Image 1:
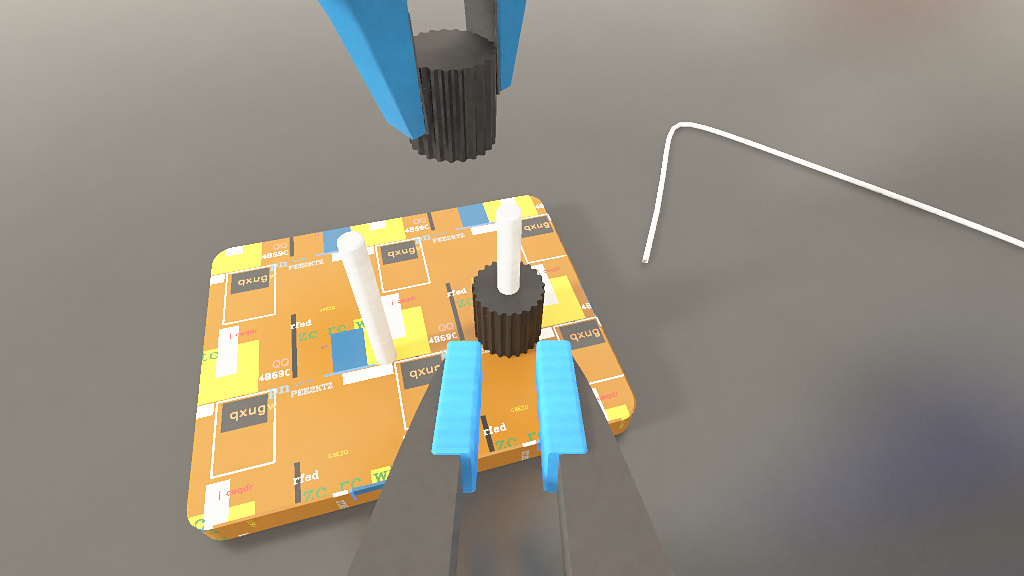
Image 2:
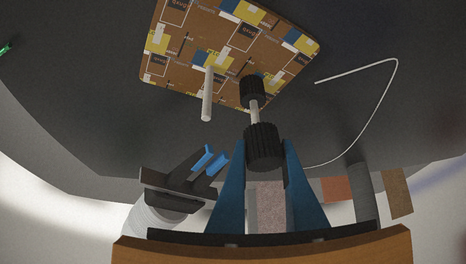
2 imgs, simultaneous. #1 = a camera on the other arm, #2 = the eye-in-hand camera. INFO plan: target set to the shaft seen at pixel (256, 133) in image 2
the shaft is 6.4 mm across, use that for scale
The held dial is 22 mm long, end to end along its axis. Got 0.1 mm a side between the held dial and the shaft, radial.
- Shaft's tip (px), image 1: [509, 210]
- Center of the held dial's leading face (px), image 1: [453, 138]
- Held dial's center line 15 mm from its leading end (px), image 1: [449, 80]
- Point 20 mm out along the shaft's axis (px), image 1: [510, 142]
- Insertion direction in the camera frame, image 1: [-0.01, 0.64, 0.77]
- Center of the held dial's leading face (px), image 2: [260, 132]
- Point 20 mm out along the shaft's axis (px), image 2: [259, 158]
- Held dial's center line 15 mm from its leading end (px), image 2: [263, 153]
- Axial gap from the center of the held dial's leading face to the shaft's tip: 11.6 mm
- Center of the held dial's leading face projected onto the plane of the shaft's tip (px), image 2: [258, 116]
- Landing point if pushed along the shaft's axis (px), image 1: [456, 175]
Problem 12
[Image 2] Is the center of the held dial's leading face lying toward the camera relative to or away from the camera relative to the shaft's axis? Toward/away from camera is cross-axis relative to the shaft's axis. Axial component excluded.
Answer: Toward
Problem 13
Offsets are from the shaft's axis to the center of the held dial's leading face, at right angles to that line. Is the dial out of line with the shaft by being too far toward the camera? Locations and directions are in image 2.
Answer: Yes
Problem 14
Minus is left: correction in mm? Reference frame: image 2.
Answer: -2.3 mm
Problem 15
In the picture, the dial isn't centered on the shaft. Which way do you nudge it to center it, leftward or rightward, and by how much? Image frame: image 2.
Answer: Leftward, 2.3 mm
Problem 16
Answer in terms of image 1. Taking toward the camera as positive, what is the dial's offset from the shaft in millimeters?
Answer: -14.4 mm
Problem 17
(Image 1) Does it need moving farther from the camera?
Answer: No.
